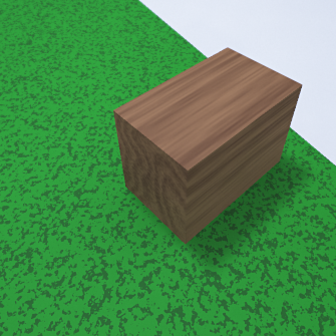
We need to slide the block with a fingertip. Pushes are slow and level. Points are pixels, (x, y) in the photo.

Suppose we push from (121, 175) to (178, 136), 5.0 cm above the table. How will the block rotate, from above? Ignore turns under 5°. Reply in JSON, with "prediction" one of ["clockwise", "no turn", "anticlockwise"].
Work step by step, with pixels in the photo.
In the photo, it goes mostly right.
The center of mass is at (207, 139). Projected to the push's height, it's at (210, 110).
The push's line passes through the center of mass.
Pushing right, through the center of mass, slides it with almost no turn.
Answer: {"prediction": "no turn"}
